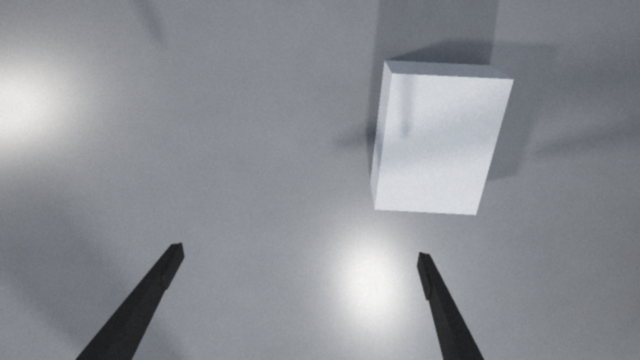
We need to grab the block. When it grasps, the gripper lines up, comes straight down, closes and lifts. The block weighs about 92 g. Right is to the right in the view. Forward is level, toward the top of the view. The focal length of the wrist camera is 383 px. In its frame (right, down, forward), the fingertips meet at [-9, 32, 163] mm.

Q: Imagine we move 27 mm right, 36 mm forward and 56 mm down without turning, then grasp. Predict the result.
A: A finger hits the block on the way in.

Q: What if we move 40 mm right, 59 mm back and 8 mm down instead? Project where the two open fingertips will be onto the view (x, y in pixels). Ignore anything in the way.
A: [284, 331] and [479, 340]

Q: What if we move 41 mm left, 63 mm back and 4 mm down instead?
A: [128, 339] and [320, 347]
